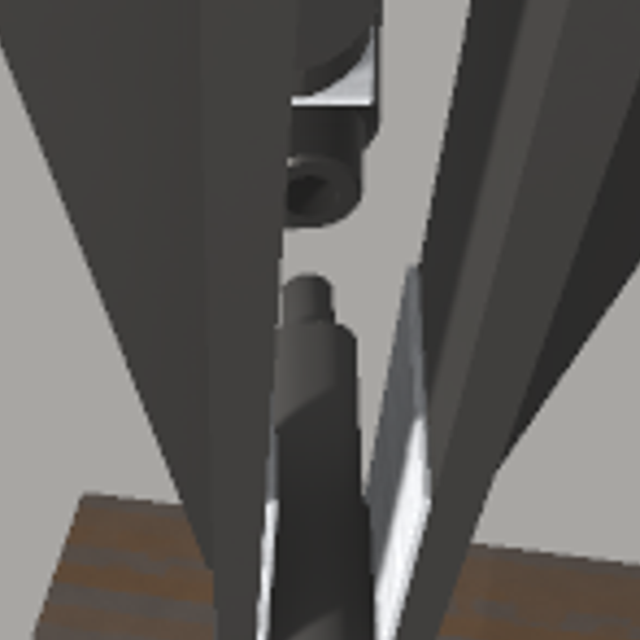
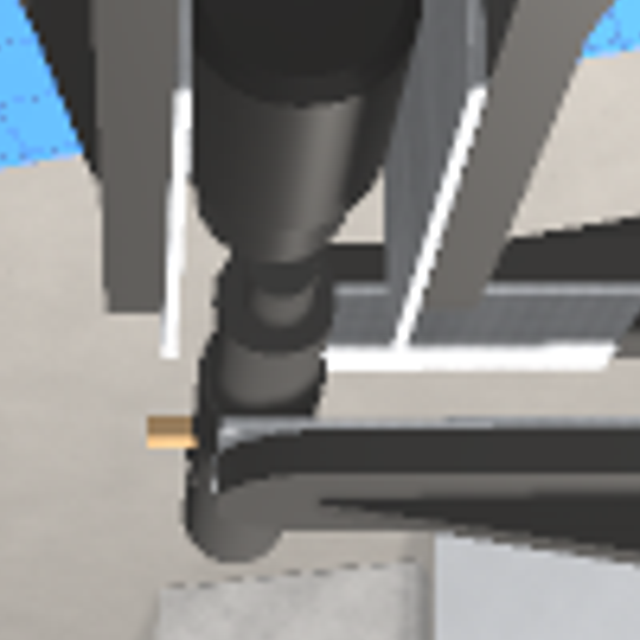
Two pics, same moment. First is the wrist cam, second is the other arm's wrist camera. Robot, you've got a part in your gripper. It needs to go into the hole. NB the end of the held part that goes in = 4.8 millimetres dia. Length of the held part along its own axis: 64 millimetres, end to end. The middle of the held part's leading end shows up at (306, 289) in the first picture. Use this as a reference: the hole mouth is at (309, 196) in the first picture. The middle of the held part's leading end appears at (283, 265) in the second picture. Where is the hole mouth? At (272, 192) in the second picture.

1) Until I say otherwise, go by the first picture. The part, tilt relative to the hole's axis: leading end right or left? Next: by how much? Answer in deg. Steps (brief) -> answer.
Leading end at (306, 289)
30 mm back along its center line: (317, 600)
If it were straight, that would be at (297, 600)
The difference has a component of 20.1 px right
At about 11.72 px/mm, that's 20.1 / 11.72 = 1.7 mm
Its back end leans asin(1.7 / 30) = 3° that way, so its leading end points left
=> left, 3°
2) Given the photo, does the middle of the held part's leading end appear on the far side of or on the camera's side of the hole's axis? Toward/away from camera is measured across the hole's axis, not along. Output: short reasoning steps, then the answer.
The first picture: leading end at (306, 289), hole at (309, 196)
The second picture: leading end at (283, 265), hole at (272, 192)
Let g be the gap along the axis, d the offset away from the first picture's camera, and s the offset to the right in the first picture
s ≈ 0.0 mm
In the first picture it looks 7.6 mm out along the axis: 0.79 g + 0.62 d = 7.6
In the second picture it looks 1.4 mm across the axis (right is positive): -0.99 d - 0.12 s = 1.4
Solving: g = 10.7 mm, d = -1.4 mm
=> camera's side
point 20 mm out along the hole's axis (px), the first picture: (303, 391)
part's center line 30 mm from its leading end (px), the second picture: (256, 402)
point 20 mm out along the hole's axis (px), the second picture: (253, 319)
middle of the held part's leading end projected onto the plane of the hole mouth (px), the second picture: (295, 193)
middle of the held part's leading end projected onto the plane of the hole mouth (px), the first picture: (309, 186)
